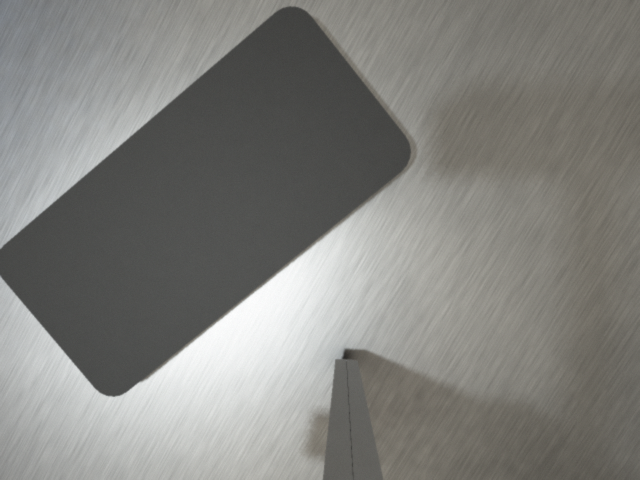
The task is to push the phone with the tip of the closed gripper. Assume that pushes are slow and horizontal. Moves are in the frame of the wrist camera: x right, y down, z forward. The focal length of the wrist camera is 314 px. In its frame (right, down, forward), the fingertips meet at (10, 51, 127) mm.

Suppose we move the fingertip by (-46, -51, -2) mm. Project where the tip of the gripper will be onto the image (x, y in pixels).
(229, 240)

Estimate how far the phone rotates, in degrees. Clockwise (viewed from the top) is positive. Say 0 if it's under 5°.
0
